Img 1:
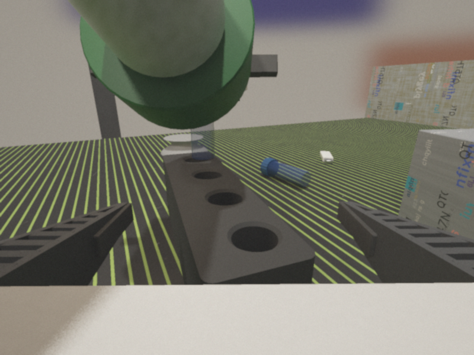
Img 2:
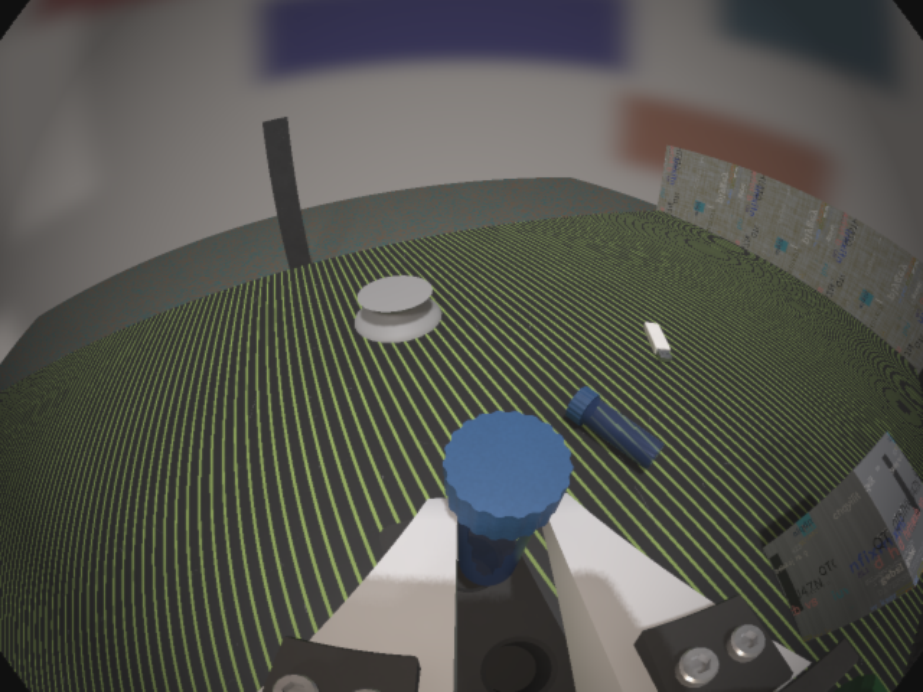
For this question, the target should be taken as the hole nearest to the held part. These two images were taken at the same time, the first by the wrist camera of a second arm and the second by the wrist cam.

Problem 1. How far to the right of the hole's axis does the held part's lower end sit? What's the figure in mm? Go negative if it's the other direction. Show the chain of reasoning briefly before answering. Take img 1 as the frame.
Leading end at (203, 157), hole at (196, 158)
Gap along the axis ≈ 0.9 mm
Pushed straight in, it lands at (203, 158)
Its miss has a component of 7.1 px right
Scale that way ≈ 1.17 px/mm
Offset = 7.1 / 1.17 = 6.1 mm
Final answer: +6.1
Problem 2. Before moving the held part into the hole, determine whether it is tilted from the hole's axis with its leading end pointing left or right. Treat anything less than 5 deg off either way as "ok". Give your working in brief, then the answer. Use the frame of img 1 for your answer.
Leading end at (203, 157)
20 mm back along its center line: (202, 134)
If it were straight, that would be at (202, 134)
The difference has a component of 0.2 px right
At about 1.21 px/mm, that's 0.2 / 1.21 = 0.2 mm
Its back end leans asin(0.2 / 20) = 1° that way, so its leading end points left
Final answer: ok
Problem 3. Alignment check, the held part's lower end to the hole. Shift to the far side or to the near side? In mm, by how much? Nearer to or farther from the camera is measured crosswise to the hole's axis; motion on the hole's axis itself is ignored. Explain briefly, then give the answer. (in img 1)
Img 1: leading end at (203, 157), hole at (196, 158)
Img 2: leading end at (487, 560), hole at (468, 560)
Let g be the gap along the axis, d the offset away from img 1's camera, and s the offset to the right in img 1
s ≈ 6.1 mm
In img 1 it looks 0.5 mm out along the axis: 0.96 g + 0.27 d = 0.5
In img 2 it looks 0.3 mm out along the axis: 0.29 g + 0.94 d + 0.19 s = 0.3
Solving: g = 0.9 mm, d = -1.2 mm
Final answer: 1.2 mm to the far side
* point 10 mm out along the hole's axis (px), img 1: (195, 147)
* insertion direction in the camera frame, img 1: [0.00, 0.94, 0.34]
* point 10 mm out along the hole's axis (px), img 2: (469, 551)
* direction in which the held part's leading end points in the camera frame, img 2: [0.00, 0.79, 0.61]
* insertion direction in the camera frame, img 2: [0.01, 0.80, 0.60]
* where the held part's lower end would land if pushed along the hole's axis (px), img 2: (487, 560)
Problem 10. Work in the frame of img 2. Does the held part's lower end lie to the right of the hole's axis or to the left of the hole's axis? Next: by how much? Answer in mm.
6.2 mm right
